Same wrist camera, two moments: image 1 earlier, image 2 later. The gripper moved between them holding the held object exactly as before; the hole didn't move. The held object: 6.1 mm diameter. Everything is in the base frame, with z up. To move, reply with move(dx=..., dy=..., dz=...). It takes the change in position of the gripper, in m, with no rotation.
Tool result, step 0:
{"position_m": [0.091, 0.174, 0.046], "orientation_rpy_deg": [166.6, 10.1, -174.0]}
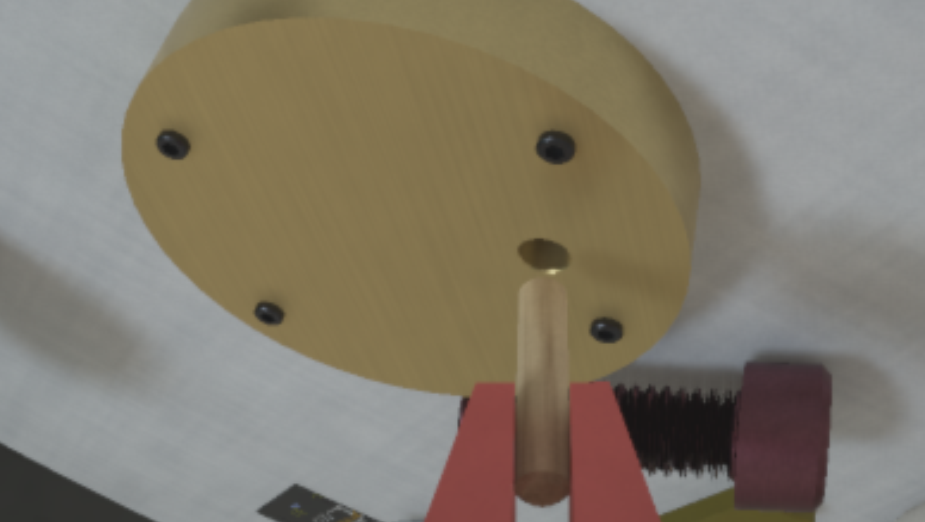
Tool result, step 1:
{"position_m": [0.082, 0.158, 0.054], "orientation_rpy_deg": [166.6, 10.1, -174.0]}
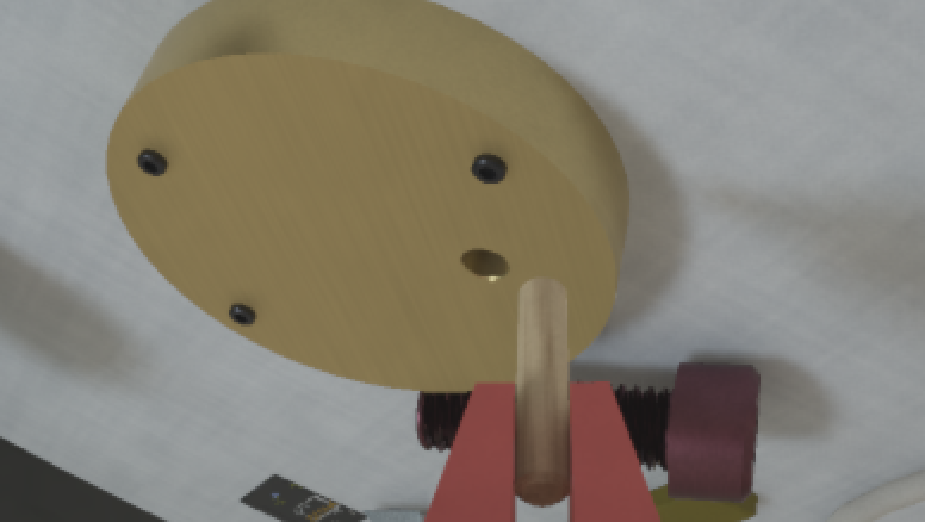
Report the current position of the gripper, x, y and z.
[0.082, 0.158, 0.054]
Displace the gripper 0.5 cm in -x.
move(dx=-0.005, dy=0.000, dz=0.000)
